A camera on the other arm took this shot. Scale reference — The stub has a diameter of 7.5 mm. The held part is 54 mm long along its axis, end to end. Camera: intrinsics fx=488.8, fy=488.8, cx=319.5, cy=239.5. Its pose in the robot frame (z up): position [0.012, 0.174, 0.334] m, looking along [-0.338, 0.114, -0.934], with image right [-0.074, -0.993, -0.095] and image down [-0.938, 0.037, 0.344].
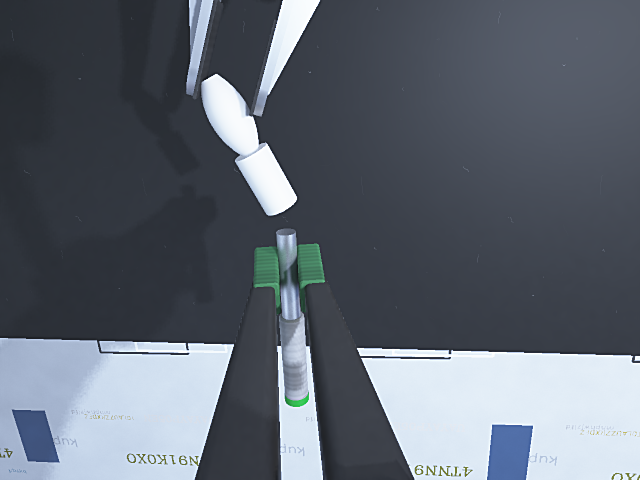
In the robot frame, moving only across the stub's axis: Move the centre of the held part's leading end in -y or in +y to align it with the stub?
-y
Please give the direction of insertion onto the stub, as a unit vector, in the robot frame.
[-1.00, 0.04, -0.04]
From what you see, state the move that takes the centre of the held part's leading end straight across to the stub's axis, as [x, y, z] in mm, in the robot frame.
[-0.5, -2.6, 9.6]
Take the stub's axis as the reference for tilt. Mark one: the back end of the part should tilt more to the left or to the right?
right
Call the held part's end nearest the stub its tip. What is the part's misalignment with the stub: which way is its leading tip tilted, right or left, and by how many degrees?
Right, 25 degrees
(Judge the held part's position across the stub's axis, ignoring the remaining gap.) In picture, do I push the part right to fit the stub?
Yes
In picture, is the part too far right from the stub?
No
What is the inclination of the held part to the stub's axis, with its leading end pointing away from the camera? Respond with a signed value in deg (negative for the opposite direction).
+1
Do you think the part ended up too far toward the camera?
No
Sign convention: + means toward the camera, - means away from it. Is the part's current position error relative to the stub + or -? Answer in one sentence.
The error is -.
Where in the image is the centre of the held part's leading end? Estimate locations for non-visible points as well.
[282, 206]
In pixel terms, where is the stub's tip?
[285, 231]
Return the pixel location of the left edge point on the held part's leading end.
[266, 214]
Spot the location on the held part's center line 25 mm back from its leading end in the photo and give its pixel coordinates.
[249, 150]
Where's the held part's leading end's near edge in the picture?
[282, 211]
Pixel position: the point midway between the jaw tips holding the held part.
[225, 104]
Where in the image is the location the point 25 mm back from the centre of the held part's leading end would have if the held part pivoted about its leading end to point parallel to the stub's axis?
[277, 142]
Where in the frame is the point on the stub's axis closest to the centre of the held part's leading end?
[284, 214]
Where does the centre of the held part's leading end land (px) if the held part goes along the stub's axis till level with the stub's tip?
[283, 223]
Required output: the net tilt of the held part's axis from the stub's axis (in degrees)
25
